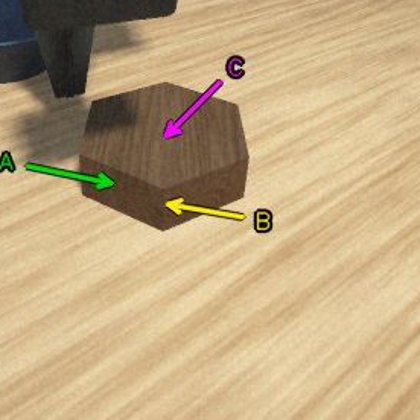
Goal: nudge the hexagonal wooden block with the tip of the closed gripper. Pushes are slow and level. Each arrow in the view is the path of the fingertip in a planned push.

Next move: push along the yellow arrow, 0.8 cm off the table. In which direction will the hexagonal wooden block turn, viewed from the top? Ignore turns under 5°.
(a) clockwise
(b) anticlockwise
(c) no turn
a

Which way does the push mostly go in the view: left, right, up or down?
left

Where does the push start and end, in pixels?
From [242, 217] to [168, 204]
